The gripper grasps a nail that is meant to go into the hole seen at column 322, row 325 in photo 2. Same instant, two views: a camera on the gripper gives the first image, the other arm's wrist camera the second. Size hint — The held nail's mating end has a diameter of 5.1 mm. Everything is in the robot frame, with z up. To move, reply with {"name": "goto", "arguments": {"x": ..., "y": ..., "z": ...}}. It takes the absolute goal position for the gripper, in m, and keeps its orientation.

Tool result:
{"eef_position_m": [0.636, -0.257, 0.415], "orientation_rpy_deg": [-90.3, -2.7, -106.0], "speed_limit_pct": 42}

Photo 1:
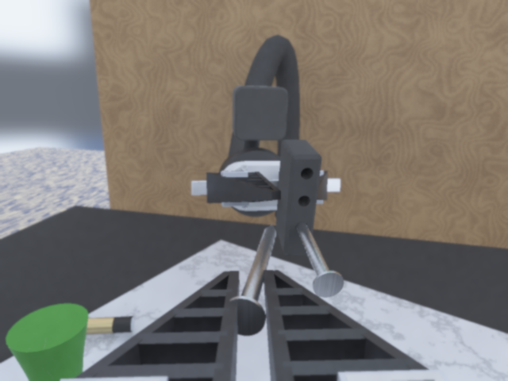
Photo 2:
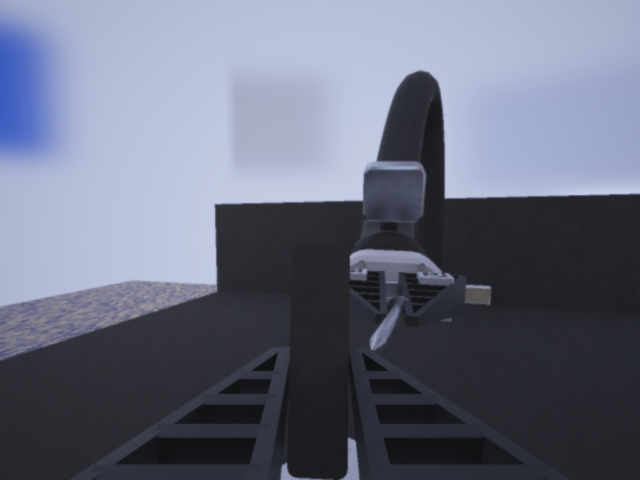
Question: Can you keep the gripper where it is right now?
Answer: {"name": "goto", "arguments": {"x": 0.636, "y": -0.257, "z": 0.415}}
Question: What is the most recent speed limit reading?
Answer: 42%
